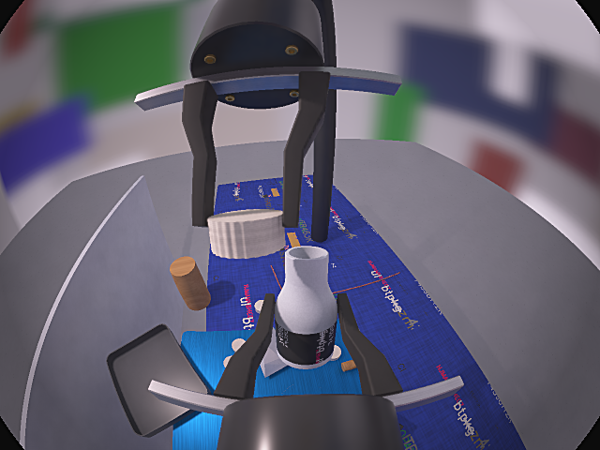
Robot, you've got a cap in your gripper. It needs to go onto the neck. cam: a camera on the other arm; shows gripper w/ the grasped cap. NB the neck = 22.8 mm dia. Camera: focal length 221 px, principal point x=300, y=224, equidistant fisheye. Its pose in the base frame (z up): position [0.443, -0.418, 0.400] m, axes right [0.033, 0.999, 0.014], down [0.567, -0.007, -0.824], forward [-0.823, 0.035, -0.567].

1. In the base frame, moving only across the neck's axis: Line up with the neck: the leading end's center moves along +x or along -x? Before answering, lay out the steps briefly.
Move right ≈ 25.8 mm, along [-0.05, 1.00, -0.02]
Move to the far side ≈ 26.1 mm, along [-0.92, -0.05, -0.38]
x: 25.8 × -0.05 + 26.1 × -0.92 = -25.3 mm
Answer: -x

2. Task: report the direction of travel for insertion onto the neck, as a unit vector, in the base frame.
[0.38, 0.00, -0.92]

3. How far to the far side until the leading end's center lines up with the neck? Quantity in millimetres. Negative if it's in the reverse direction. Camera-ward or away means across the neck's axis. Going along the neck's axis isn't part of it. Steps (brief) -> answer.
Leading end at x=248, y=245, neck at x=306, y=252
Gap along the axis ≈ 12.3 mm
Pushed straight on, it lands at x=250, y=274
Its miss has a component of 20.9 px to the near side
Scale that way ≈ 0.8 px/mm
Offset = 20.9 / 0.8 = 26.1 mm
Answer: 26.1

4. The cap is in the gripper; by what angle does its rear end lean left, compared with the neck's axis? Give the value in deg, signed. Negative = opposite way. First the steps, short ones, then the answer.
Leading end at x=248, y=245
10 mm back along its center line: x=246, y=220
If it were straight, that would be at x=247, y=220
The difference has a component of 1.0 px left
At about 2.6 px/mm, that's 1.0 / 2.6 = 0.4 mm
Its rear end leans asin(0.4 / 10) = 2° that way, so its leading end points right
Answer: 2

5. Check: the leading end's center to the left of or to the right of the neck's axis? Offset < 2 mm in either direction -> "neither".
left

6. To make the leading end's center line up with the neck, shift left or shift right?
right

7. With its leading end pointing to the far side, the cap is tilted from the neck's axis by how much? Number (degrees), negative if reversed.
0

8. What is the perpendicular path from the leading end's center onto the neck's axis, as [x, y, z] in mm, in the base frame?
[-25.3, 24.4, -10.5]

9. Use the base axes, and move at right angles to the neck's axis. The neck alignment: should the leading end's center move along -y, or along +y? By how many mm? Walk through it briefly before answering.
Move right ≈ 25.8 mm, along [-0.05, 1.00, -0.02]
Move to the far side ≈ 26.1 mm, along [-0.92, -0.05, -0.38]
y: 25.8 × 1.0 + 26.1 × -0.05 = 24.5 mm
Answer: 24.5 mm +y
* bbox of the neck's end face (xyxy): [285, 246, 327, 259]
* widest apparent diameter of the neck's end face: 42 px
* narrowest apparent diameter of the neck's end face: 14 px
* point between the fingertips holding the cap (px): x=244, y=226
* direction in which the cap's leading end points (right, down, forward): [0.04, 0.98, 0.21]
